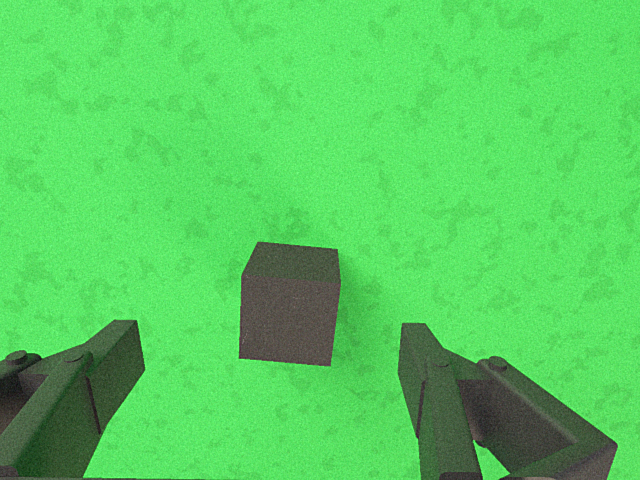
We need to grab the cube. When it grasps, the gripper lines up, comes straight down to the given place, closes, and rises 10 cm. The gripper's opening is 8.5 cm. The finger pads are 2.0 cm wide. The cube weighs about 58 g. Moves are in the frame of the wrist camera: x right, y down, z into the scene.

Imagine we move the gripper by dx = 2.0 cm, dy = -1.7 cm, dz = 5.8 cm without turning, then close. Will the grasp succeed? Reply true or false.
true
